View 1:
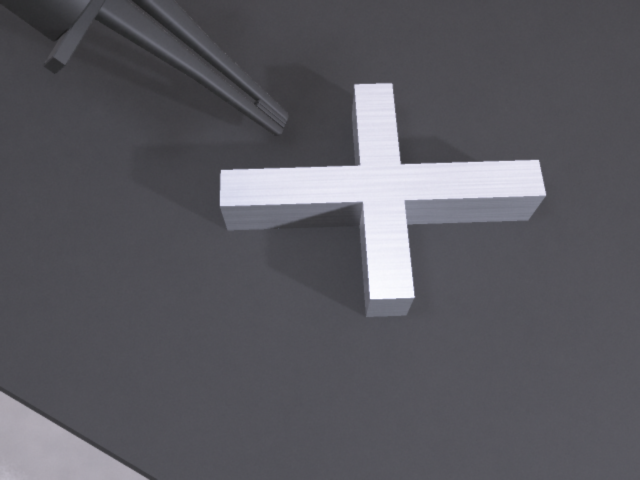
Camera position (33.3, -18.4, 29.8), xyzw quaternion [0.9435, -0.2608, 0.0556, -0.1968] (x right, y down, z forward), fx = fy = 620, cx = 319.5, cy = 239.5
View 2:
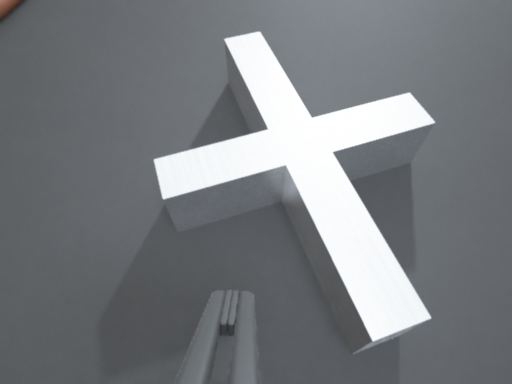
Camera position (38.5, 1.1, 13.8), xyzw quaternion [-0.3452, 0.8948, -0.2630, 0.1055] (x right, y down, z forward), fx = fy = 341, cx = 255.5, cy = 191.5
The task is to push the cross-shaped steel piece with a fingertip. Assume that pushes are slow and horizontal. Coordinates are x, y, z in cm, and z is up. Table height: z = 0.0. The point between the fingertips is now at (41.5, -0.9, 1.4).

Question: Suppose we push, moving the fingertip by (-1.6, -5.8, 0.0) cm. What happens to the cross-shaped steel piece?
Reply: It slides, and turns counterclockwise by about 20° (seen from above).

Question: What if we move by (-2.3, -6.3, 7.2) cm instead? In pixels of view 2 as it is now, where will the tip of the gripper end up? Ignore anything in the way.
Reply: (469, 73)

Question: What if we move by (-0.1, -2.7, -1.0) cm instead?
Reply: (281, 255)
